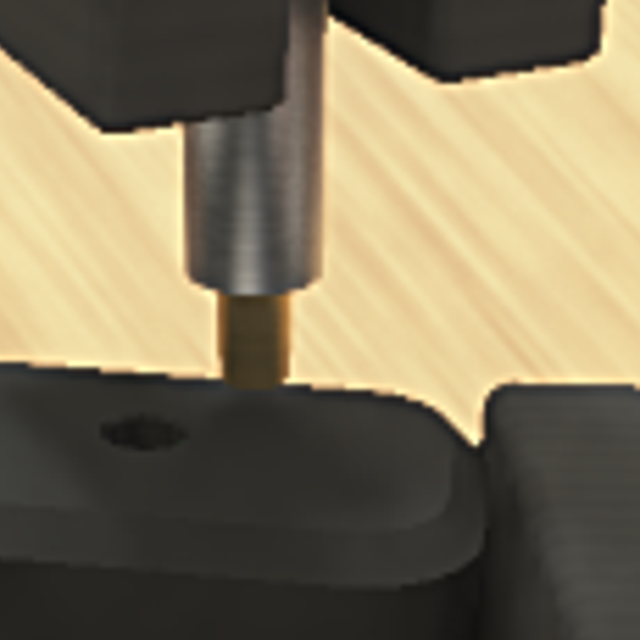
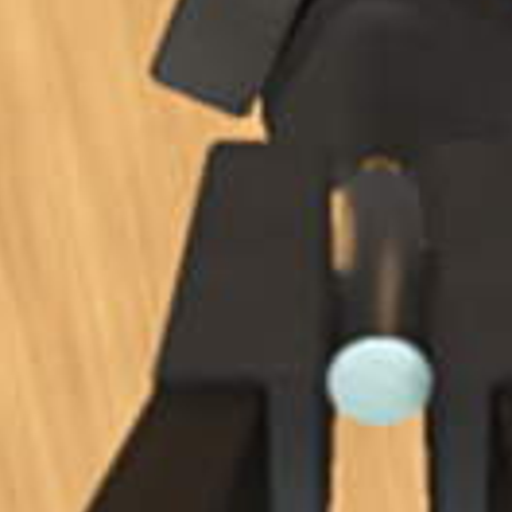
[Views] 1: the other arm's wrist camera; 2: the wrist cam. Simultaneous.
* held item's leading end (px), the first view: [254, 375]
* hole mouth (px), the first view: [144, 431]
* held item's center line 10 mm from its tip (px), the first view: [254, 198]
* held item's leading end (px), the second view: [379, 176]
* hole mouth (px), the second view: [456, 160]
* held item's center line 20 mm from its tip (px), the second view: [380, 283]
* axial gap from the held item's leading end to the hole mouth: 1.7 mm
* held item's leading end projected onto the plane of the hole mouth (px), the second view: [380, 167]
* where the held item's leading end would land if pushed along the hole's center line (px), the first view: [253, 405]
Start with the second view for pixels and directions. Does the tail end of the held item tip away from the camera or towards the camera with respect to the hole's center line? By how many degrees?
0°
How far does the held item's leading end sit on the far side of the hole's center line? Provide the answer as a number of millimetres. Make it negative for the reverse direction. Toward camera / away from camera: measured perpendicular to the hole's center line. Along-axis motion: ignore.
1.3
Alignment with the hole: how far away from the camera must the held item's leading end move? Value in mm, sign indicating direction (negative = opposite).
-1.3
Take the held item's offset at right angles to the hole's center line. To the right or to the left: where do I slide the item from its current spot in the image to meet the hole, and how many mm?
To the right, 6.8 mm
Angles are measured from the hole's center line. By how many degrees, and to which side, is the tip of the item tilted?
3° to the left
